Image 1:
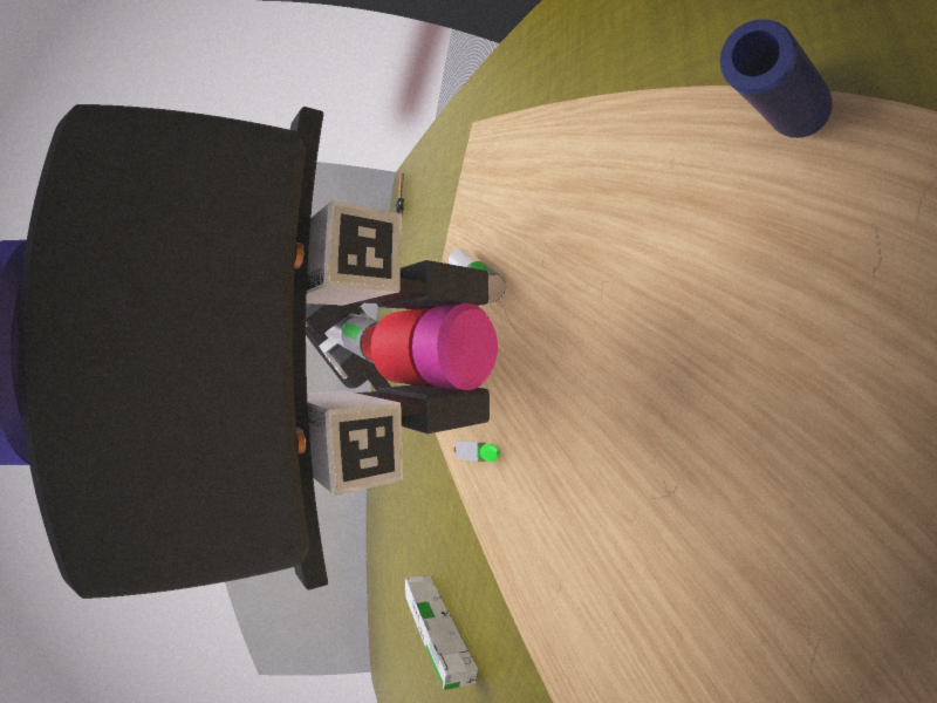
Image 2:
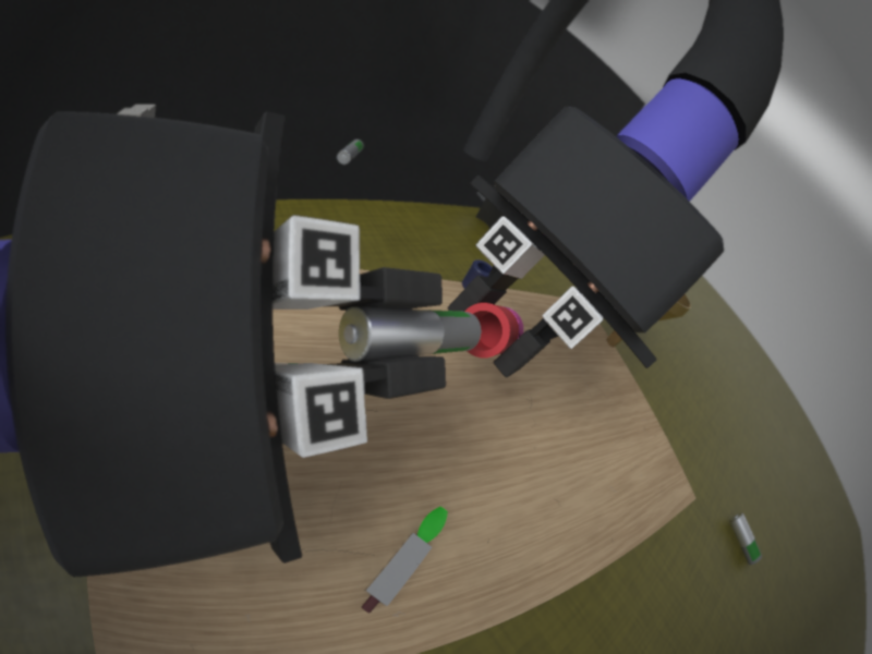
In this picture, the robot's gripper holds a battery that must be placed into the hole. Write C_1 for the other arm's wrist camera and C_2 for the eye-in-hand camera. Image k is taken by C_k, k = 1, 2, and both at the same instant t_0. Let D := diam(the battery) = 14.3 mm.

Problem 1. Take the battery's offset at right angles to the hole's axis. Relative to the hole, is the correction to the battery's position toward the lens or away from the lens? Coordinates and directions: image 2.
Toward the lens

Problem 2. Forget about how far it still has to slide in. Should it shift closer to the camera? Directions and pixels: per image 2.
Yes

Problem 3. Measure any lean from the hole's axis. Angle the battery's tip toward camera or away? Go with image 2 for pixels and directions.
away

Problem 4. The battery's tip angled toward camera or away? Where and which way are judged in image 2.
toward

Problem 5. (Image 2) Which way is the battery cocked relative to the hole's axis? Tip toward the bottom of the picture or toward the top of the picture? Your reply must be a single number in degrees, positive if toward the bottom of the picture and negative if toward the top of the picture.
+1

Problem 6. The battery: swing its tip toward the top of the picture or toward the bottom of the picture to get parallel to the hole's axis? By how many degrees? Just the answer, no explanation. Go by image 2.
Up, 1 degree
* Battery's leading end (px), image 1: (379, 343)
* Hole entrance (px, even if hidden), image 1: (401, 347)
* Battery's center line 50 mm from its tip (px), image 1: (338, 325)
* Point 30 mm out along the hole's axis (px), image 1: (352, 347)
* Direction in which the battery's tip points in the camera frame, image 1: [0.58, 0.18, -0.79]
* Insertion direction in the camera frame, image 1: [0.73, 0.00, -0.68]
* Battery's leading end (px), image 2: (465, 331)
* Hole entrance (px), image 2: (483, 330)
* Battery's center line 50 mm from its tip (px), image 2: (352, 333)
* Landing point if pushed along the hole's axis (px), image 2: (477, 330)
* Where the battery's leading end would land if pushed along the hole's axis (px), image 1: (405, 342)
